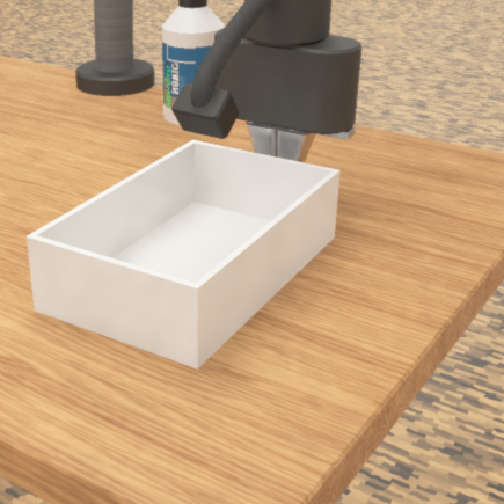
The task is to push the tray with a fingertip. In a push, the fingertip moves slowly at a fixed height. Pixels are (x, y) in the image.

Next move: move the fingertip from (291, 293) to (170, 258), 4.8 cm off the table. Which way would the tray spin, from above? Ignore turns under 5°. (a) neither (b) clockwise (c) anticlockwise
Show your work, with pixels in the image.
In the image, it goes mostly left.
The center of mass is at (194, 247). Projected to the push's height, it's at (194, 208).
The push's line passes below the center of mass.
Pushing left, below the center of mass, turns it clockwise.
Answer: b
